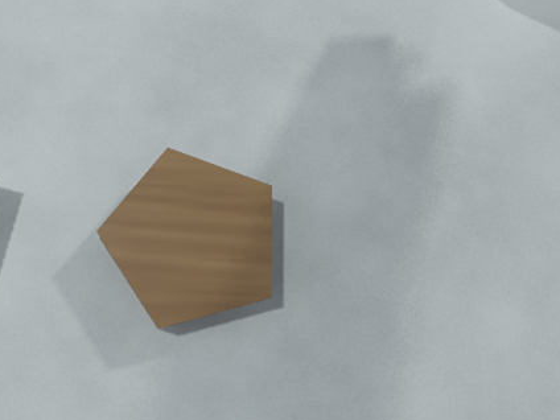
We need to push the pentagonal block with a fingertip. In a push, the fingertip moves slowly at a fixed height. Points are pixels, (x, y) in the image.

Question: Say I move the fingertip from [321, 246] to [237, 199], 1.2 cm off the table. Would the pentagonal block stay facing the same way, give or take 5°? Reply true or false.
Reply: false
